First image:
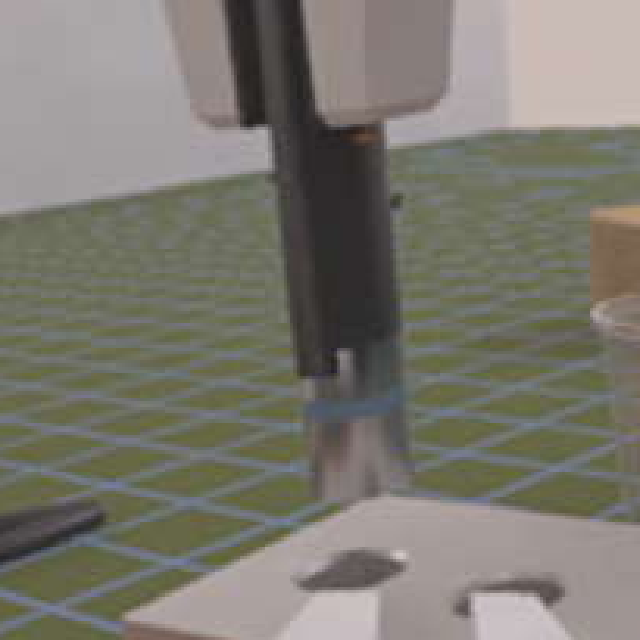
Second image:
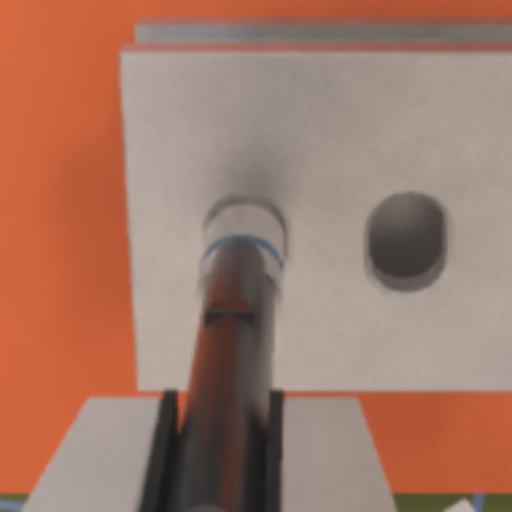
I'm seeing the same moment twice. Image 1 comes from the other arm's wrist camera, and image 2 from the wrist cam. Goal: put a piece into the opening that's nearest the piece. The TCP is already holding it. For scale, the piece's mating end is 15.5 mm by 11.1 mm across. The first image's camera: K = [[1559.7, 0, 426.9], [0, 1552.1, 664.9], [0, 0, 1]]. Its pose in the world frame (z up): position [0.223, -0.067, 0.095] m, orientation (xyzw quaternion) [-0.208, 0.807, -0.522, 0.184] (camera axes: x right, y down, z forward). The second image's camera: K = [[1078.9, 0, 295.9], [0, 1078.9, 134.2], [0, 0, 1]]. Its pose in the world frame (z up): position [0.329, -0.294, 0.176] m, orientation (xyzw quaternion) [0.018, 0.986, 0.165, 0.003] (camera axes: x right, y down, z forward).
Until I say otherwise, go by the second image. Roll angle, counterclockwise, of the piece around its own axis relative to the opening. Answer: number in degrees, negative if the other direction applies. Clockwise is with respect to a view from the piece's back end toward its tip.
0
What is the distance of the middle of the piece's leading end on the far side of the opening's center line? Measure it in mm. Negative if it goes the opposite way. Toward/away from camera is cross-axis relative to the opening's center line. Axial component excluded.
-4.0
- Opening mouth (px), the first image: (352, 570)
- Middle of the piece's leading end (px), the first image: (364, 486)
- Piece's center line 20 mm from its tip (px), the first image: (349, 335)
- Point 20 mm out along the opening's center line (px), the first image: (336, 423)
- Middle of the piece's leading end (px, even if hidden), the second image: (245, 253)
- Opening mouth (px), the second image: (247, 247)
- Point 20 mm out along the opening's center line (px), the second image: (240, 310)
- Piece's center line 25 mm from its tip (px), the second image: (236, 342)
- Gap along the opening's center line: 10.5 mm
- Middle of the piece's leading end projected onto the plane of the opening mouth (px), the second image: (248, 223)
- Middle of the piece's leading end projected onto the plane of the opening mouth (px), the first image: (371, 560)
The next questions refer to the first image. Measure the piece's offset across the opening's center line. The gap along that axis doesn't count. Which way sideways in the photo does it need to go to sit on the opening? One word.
left
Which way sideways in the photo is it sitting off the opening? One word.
right
